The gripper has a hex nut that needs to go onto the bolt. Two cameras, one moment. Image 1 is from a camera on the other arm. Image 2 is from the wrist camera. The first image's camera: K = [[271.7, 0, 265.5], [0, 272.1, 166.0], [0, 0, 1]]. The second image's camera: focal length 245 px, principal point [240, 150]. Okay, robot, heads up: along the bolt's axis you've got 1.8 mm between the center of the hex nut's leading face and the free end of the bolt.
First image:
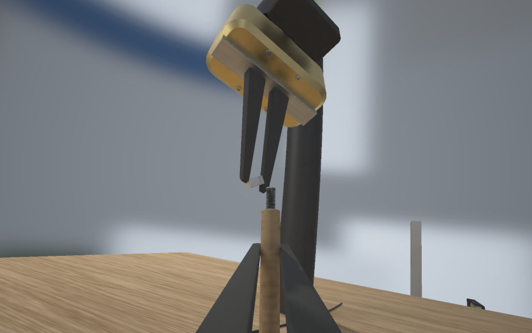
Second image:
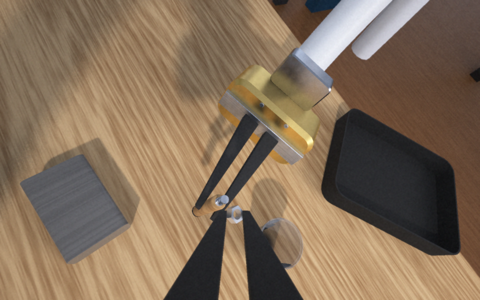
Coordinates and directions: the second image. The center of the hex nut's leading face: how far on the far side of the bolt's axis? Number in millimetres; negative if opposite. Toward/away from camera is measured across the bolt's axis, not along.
0.9

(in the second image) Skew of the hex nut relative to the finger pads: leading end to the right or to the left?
Left

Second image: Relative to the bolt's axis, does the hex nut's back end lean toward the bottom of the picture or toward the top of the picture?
Down

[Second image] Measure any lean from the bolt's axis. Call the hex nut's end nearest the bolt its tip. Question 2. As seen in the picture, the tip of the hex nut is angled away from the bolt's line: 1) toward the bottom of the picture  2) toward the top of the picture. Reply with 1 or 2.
2

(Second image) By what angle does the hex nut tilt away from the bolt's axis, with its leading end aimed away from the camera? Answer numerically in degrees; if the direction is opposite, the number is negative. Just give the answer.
-20

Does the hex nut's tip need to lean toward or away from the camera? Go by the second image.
It needs to lean away from the camera.

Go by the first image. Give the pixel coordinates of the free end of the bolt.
[270, 187]

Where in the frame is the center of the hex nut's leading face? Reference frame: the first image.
[255, 186]

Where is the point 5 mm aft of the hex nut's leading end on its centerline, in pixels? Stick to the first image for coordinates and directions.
[253, 178]

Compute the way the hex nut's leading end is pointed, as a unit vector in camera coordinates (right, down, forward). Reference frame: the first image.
[0.31, 0.95, -0.07]

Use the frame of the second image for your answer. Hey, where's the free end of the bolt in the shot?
[224, 199]

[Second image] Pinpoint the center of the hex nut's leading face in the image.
[231, 214]

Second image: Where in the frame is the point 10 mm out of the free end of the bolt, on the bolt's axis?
[230, 197]

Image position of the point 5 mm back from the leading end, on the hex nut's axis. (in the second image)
[237, 214]

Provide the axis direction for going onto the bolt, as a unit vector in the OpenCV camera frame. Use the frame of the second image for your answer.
[-0.37, 0.31, 0.87]

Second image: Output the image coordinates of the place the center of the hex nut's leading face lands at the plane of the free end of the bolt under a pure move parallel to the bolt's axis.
[230, 214]

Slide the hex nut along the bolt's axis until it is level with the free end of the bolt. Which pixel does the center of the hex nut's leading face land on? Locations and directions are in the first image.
[255, 189]
